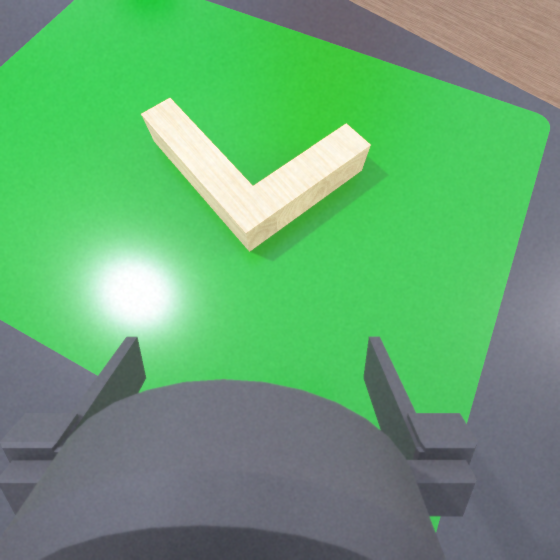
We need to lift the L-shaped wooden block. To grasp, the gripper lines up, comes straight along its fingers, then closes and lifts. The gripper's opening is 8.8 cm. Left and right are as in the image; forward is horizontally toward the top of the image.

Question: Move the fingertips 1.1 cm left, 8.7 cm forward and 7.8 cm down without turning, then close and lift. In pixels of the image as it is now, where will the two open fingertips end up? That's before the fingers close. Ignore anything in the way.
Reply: (187, 245) and (312, 245)

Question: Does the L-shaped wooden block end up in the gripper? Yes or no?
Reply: No

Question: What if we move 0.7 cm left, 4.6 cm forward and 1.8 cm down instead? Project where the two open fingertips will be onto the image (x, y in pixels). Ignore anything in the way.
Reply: (155, 266) and (333, 266)

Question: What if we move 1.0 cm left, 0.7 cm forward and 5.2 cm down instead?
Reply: (162, 355) and (322, 355)

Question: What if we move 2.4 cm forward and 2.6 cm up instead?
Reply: (123, 277) and (377, 277)

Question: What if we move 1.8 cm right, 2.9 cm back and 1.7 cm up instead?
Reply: (167, 443) and (443, 443)

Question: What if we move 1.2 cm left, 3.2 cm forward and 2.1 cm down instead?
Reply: (144, 295) and (324, 295)

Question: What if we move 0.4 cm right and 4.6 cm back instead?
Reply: (134, 490) and (387, 490)

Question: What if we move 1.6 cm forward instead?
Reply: (148, 316) and (361, 316)
